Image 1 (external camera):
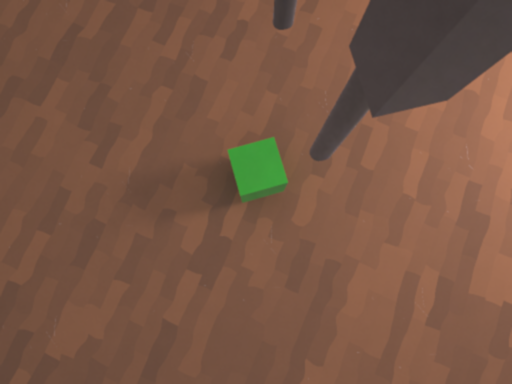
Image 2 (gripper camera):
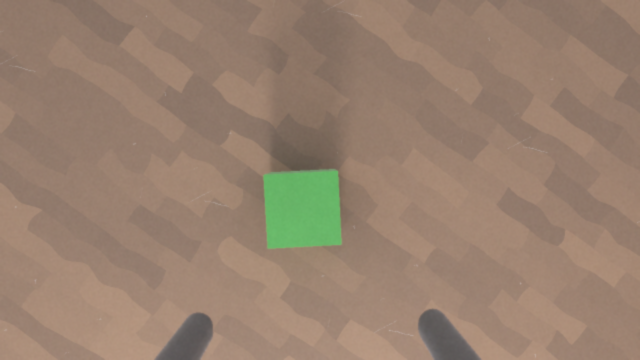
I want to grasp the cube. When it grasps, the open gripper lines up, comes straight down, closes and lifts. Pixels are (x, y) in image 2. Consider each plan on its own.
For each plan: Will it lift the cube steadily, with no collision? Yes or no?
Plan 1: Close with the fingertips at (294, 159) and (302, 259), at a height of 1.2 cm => Yes
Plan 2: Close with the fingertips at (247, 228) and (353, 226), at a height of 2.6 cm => Yes
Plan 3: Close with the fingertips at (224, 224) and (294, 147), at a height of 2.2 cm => No
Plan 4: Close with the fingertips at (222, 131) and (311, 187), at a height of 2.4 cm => No
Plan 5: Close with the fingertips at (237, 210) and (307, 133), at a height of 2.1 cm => No
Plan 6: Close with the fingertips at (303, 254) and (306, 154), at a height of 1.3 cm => Yes
